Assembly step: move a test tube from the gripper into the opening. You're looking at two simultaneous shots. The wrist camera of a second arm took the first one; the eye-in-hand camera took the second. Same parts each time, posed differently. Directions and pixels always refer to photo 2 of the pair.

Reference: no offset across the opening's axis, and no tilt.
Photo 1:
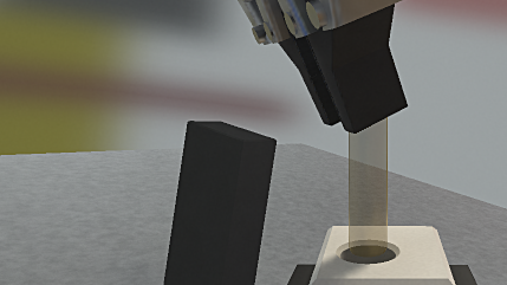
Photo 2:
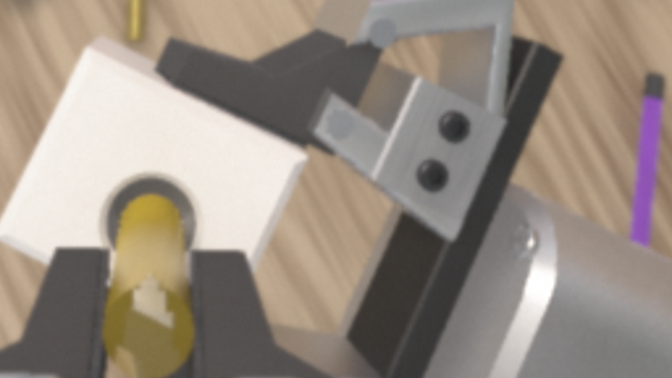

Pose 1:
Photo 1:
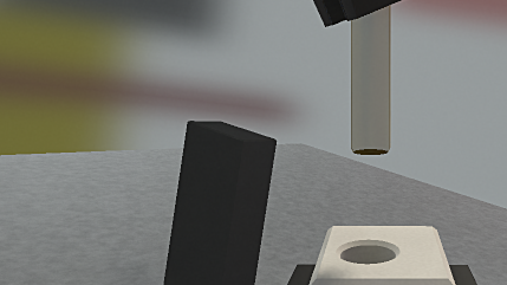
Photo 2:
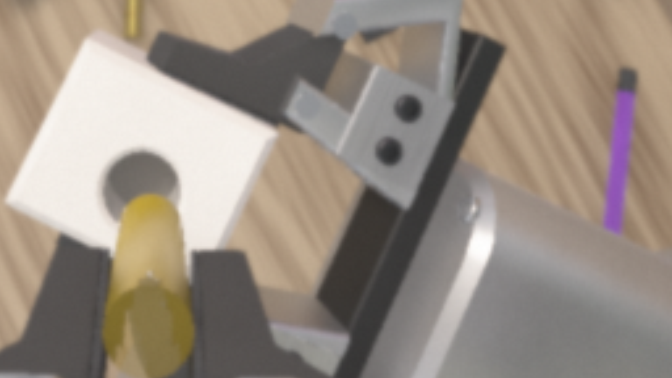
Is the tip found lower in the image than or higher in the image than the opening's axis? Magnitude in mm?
0.1 mm lower

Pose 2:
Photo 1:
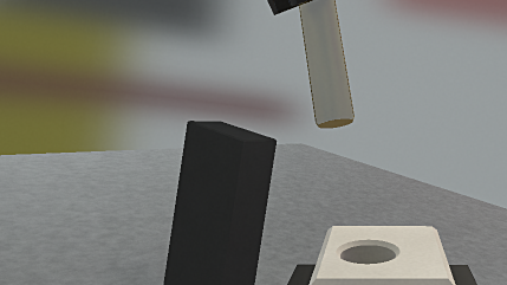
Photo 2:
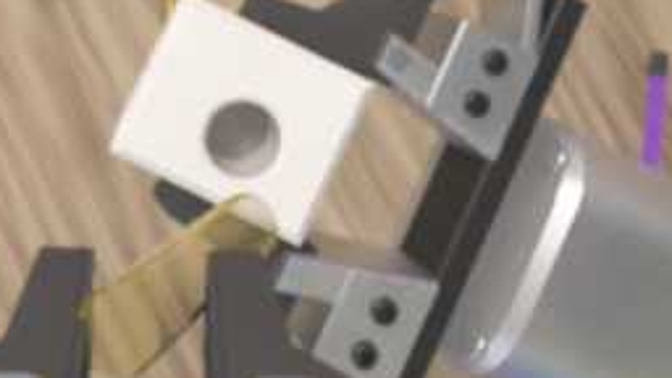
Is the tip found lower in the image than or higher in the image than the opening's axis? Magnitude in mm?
7.1 mm lower

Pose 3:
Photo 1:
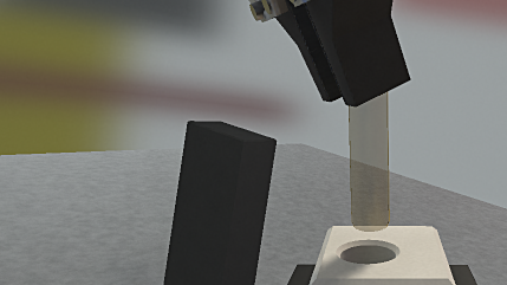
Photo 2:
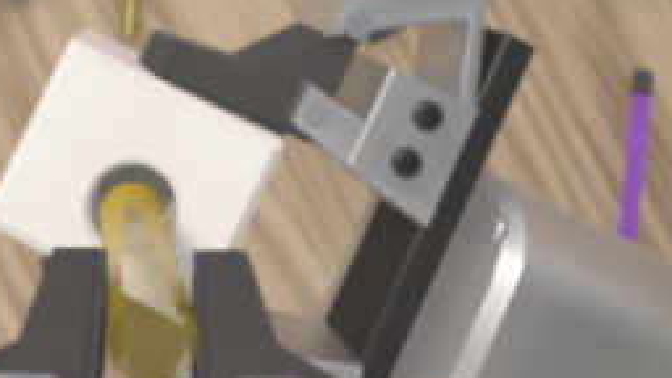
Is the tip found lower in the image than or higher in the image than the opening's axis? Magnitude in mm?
0.8 mm higher

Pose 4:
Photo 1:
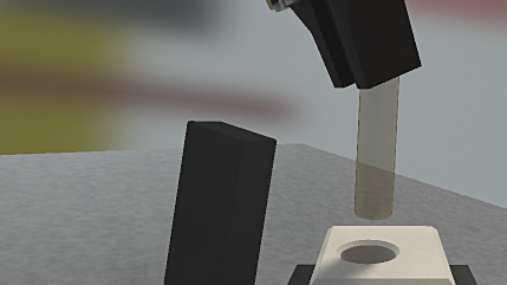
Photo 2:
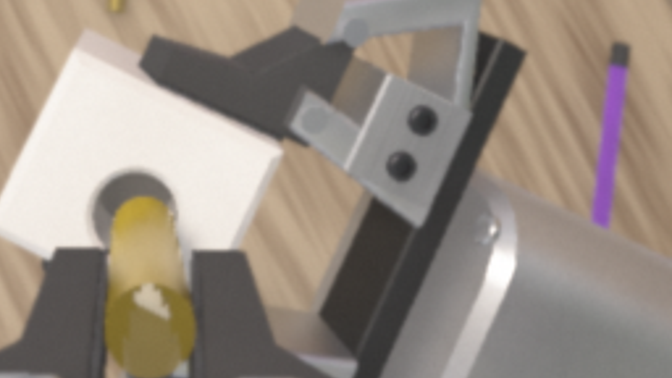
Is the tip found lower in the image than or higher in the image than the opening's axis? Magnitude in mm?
0.8 mm higher

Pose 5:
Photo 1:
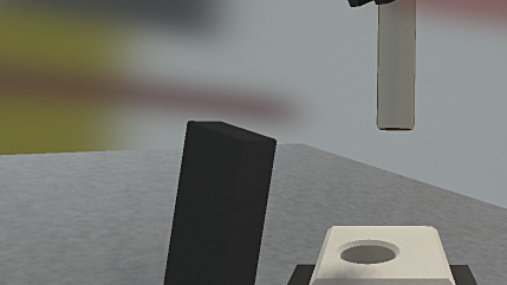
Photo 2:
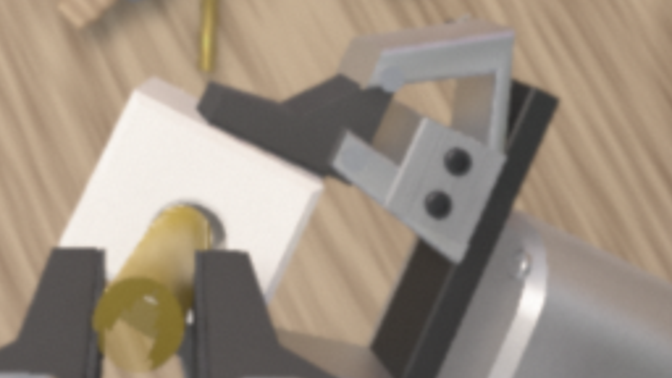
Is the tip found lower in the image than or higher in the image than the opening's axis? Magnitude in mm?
6.7 mm higher
